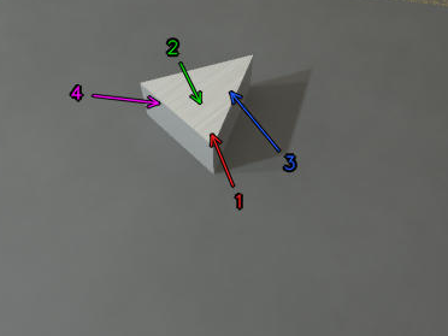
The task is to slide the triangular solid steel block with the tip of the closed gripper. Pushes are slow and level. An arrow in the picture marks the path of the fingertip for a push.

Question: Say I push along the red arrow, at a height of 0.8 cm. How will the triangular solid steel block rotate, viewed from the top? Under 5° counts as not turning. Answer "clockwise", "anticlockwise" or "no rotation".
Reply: clockwise
